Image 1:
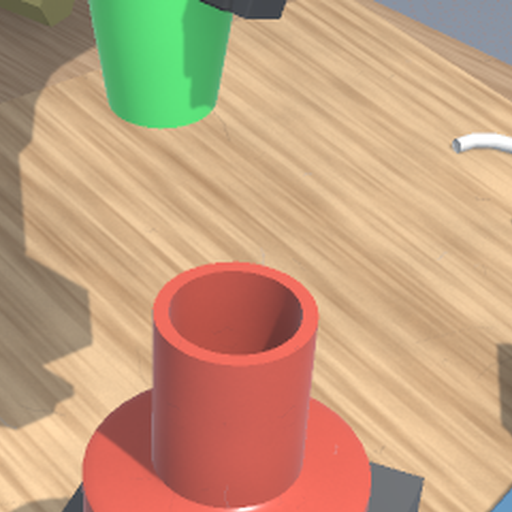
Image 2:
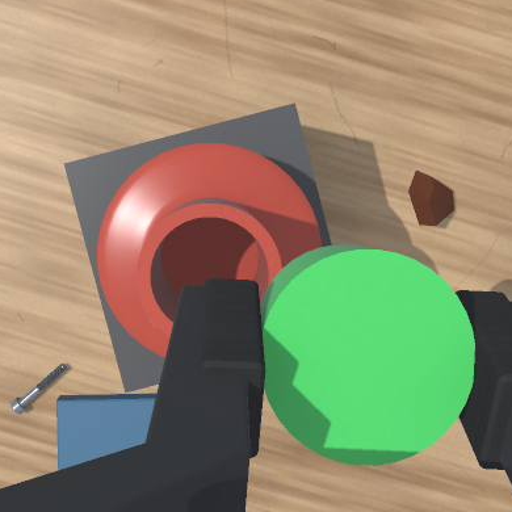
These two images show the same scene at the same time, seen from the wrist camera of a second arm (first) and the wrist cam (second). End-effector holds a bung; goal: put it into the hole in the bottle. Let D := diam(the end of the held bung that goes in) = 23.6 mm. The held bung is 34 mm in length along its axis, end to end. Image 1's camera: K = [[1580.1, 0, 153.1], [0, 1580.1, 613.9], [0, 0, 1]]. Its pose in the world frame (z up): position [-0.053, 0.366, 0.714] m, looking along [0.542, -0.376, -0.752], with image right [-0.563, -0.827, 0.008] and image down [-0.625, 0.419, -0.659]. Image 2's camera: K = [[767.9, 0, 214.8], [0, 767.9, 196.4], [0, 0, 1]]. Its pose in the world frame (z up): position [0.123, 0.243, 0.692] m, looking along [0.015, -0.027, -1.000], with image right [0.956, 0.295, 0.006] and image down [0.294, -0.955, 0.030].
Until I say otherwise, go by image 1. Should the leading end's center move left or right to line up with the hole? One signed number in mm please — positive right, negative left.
14.2
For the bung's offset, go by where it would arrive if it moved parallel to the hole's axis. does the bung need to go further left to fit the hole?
no
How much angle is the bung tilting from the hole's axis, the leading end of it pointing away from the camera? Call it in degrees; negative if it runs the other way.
1
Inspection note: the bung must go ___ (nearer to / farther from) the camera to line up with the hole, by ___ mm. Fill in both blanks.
Nearer to, 11.4 mm
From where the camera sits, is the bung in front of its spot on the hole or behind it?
behind
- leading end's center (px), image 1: (162, 97)
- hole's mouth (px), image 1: (235, 311)
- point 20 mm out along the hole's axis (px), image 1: (241, 218)
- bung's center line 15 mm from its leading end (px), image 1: (162, 15)
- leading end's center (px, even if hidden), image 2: (323, 310)
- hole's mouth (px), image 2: (209, 276)
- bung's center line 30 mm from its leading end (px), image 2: (360, 349)
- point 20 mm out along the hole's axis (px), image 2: (209, 290)
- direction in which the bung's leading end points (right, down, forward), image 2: [-0.01, -0.01, 1.00]
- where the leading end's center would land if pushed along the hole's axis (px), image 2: (297, 279)
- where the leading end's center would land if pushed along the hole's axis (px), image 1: (160, 271)
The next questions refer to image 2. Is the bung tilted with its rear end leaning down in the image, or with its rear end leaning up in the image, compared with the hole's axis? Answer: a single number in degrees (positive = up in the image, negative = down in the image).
1
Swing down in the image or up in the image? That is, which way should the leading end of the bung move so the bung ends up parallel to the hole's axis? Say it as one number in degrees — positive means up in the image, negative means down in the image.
1
